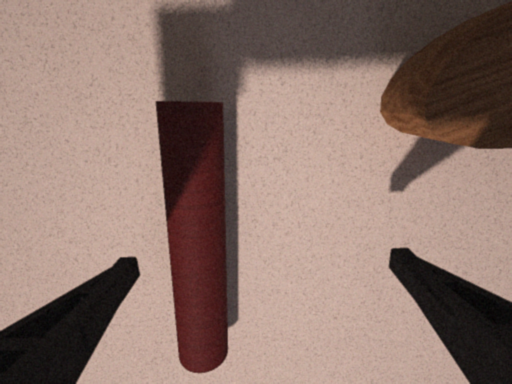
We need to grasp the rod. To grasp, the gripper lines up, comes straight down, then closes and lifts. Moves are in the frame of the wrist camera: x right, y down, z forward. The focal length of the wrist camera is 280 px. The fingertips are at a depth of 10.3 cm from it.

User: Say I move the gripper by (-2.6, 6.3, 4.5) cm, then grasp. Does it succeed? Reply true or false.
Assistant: false

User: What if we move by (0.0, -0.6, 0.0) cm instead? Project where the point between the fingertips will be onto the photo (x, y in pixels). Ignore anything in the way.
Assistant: (263, 246)

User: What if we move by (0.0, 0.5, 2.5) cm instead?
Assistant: (261, 259)

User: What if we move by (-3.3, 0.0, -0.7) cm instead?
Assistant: (168, 267)

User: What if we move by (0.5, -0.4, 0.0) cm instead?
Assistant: (277, 251)

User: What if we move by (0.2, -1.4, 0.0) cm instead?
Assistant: (268, 224)

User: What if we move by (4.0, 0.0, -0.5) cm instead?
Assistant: (376, 266)
